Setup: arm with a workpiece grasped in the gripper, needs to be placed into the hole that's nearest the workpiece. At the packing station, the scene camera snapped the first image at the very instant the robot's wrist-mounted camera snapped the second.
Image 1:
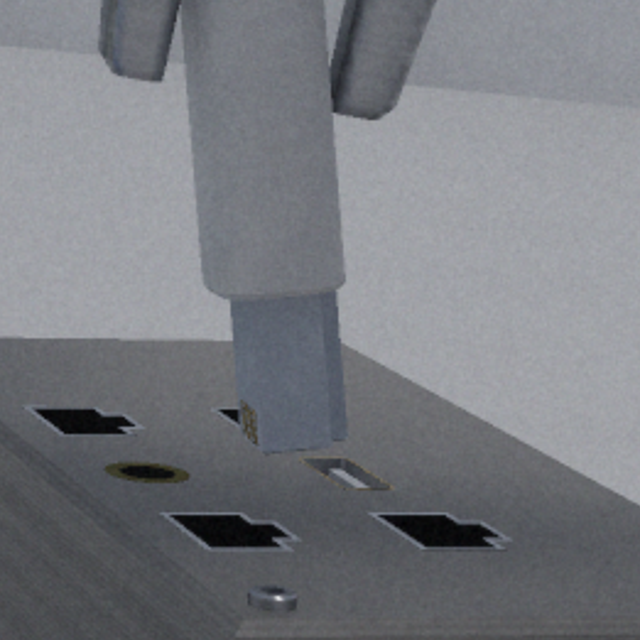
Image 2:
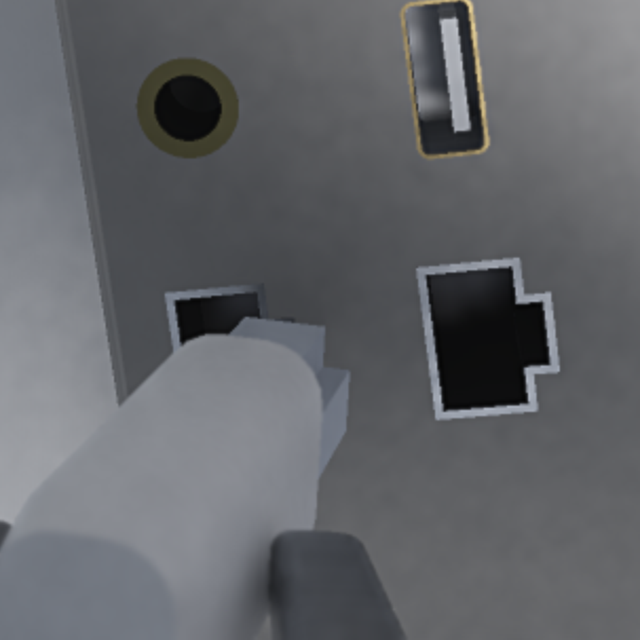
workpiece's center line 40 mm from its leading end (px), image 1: (252, 26)
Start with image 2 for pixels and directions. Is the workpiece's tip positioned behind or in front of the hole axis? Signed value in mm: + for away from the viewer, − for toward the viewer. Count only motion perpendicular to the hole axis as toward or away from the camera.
-2.2
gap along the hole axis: 8.7 mm
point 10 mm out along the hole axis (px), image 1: (234, 430)
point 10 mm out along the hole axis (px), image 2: (214, 407)
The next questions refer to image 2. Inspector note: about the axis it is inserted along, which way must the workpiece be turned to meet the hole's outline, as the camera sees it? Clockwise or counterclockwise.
counterclockwise
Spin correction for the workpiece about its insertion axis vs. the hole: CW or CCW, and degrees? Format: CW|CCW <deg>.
CCW 10
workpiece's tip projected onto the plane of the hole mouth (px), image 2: (287, 352)
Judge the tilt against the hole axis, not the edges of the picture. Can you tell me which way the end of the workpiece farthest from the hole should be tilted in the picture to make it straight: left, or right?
Right
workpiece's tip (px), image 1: (285, 442)
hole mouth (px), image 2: (225, 363)
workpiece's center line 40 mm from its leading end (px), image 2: (144, 577)
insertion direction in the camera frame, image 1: [-0.06, 0.98, 0.20]
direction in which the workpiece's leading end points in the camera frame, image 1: [0.10, 0.99, 0.12]
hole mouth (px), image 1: (225, 531)
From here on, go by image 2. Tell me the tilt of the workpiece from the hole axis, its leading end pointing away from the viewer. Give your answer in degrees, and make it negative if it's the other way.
3
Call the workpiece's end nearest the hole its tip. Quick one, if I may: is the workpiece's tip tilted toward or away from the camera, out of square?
Away
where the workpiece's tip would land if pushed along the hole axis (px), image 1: (277, 530)
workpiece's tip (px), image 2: (281, 390)
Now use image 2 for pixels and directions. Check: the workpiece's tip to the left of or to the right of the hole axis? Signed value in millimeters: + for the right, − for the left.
5.1
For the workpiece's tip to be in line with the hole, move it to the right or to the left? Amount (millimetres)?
left, 5.1 mm
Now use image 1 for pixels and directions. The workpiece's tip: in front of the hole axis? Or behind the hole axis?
behind
